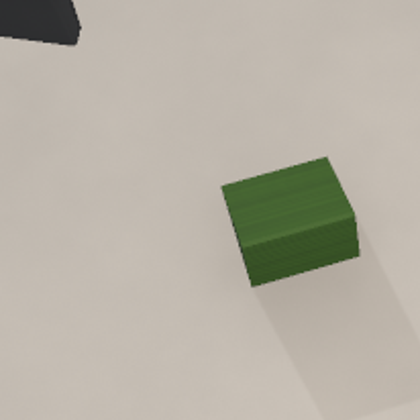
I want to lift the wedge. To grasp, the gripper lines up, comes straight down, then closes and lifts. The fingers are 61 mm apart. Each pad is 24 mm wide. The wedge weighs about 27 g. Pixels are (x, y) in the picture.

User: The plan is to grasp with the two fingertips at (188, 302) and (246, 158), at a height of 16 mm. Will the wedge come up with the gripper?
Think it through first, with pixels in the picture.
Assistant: Way in: clear.
The fingers overlap it by 11 mm from their tips.
They meet a corner or a slope.
That's too steep for friction to hold.
Answer: No.
